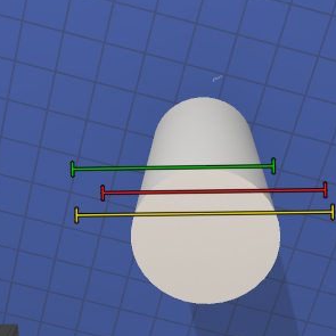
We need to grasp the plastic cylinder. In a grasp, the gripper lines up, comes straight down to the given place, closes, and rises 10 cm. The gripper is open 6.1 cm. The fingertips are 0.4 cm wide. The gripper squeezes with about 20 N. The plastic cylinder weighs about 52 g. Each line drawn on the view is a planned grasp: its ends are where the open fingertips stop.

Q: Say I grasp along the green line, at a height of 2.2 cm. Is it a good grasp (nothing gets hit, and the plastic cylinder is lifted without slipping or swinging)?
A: Yes.
